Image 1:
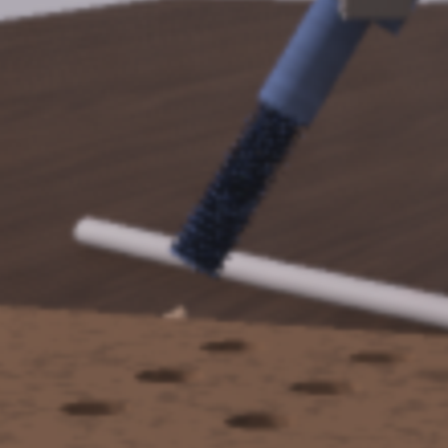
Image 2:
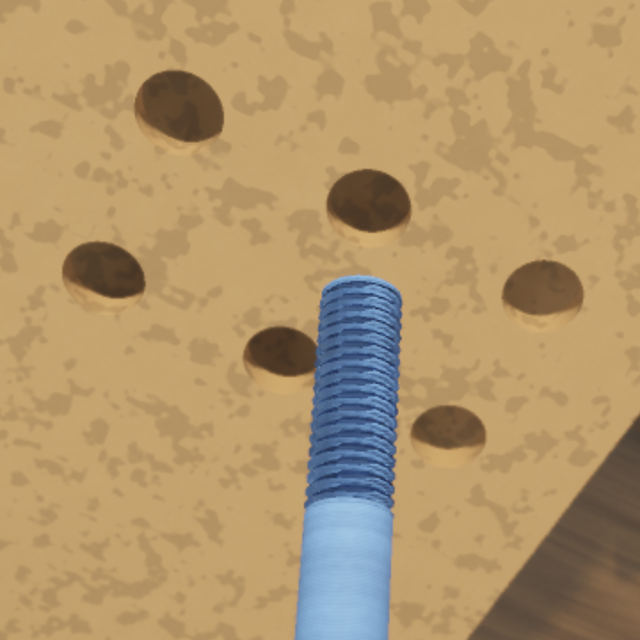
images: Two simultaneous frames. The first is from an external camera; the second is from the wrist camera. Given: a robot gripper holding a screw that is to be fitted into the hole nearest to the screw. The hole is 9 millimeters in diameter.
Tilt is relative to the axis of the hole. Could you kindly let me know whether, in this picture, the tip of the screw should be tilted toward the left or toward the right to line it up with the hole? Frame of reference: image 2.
The tip should be tilted toward the right.
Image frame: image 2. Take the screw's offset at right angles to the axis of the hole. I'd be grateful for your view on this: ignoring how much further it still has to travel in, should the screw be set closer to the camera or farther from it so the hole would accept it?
closer
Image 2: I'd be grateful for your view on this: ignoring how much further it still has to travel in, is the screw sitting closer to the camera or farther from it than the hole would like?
farther
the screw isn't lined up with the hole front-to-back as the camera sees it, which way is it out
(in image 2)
back, away from the camera
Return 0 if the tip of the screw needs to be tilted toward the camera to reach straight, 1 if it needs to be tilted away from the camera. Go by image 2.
1
